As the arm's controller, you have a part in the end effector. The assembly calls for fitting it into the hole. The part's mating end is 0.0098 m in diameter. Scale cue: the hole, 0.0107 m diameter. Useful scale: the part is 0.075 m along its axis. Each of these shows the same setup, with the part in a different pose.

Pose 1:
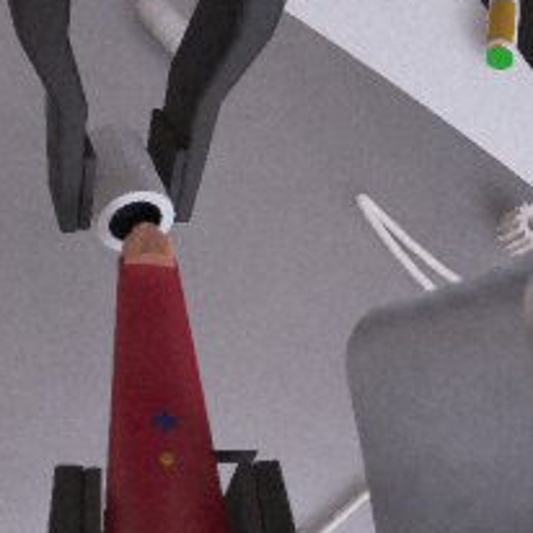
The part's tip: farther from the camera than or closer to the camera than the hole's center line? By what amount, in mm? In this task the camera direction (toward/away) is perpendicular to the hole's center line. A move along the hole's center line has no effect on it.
1.5 mm closer
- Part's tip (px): (145, 231)
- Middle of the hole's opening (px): (135, 222)
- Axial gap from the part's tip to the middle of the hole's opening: 4.9 mm

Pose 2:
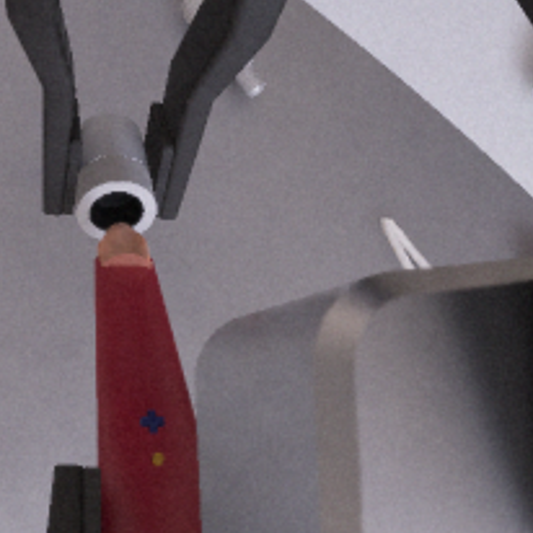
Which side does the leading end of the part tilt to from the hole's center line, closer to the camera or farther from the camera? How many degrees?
0 degrees
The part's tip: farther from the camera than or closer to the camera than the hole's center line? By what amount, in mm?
0.1 mm closer
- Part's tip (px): (120, 232)
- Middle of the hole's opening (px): (116, 212)
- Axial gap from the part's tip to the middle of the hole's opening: 5.9 mm

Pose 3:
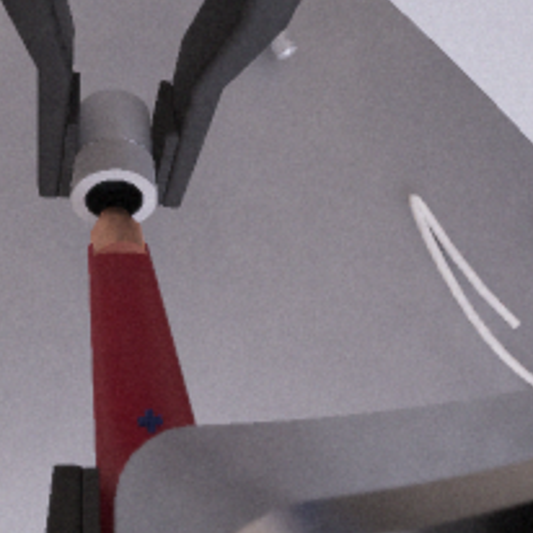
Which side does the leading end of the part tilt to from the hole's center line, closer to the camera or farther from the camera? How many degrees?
0 degrees
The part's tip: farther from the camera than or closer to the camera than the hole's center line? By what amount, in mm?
2.7 mm farther
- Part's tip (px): (113, 215)
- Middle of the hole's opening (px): (114, 200)
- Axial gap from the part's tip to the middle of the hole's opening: 1.5 mm

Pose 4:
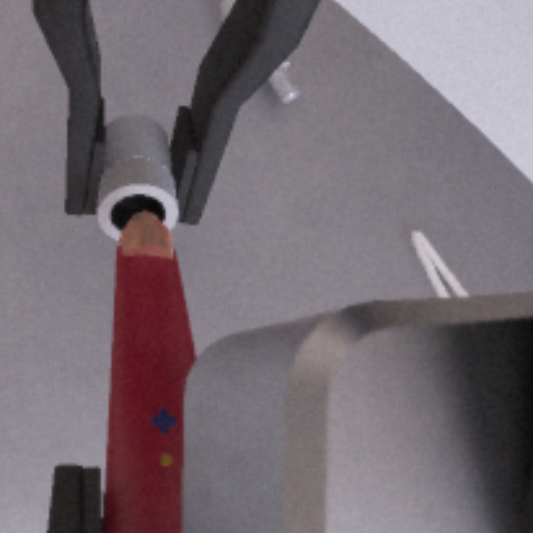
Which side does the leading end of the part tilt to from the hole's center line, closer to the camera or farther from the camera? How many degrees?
3 degrees closer
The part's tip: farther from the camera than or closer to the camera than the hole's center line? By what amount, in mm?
3.0 mm closer
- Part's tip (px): (144, 220)
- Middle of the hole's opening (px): (138, 215)
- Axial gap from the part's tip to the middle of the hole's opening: 4.8 mm
